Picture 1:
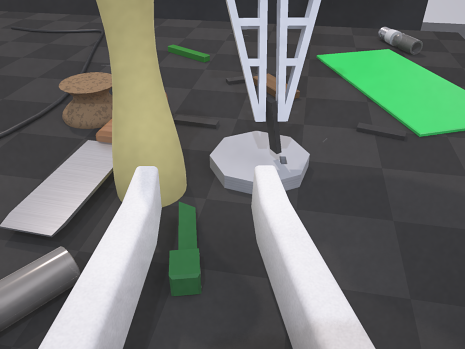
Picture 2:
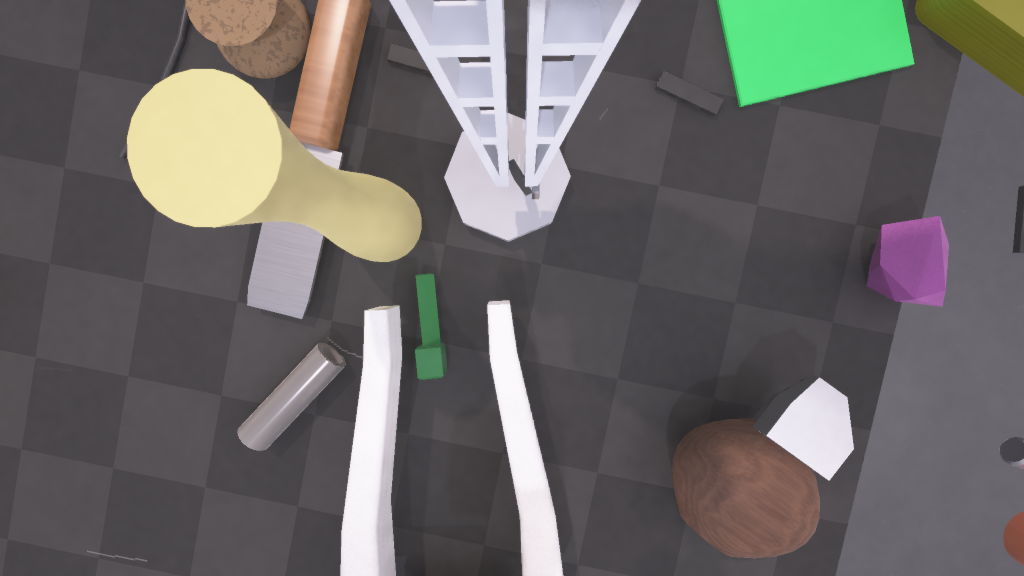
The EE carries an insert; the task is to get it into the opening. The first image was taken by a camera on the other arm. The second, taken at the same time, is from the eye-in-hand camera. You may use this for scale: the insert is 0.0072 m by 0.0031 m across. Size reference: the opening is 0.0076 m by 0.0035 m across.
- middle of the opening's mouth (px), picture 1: x=283, y=160
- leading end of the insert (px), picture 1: x=275, y=150
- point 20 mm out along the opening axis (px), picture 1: x=286, y=125
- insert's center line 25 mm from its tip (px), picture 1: x=270, y=106
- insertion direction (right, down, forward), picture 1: [0.00, 0.82, 0.57]
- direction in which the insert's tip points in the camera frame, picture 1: [0.16, 0.81, 0.56]
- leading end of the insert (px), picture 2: x=525, y=186
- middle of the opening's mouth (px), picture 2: x=535, y=189
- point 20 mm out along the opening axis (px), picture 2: x=537, y=179
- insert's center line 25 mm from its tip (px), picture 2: x=515, y=172
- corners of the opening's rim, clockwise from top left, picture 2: x=531, y=180, x=539, y=180, x=539, y=198, x=531, y=199
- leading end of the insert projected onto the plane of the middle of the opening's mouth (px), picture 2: x=525, y=189
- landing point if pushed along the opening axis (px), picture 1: x=275, y=159
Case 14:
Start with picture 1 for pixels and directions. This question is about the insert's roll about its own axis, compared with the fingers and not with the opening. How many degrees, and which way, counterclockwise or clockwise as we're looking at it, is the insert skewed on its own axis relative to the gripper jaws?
25 degrees counterclockwise
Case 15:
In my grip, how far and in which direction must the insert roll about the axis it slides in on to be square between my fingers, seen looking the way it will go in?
25° clockwise
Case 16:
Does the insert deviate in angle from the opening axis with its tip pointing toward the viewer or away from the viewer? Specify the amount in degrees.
away, 1°
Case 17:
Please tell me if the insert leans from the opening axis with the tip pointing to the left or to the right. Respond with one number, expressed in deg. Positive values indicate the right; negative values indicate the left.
+9
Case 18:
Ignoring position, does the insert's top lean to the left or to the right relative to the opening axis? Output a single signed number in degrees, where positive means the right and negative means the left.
-9
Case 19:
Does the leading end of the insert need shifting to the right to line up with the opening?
yes
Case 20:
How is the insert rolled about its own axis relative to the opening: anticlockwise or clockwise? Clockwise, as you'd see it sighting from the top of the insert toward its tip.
anticlockwise
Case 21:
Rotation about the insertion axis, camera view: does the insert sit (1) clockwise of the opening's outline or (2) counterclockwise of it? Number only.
2
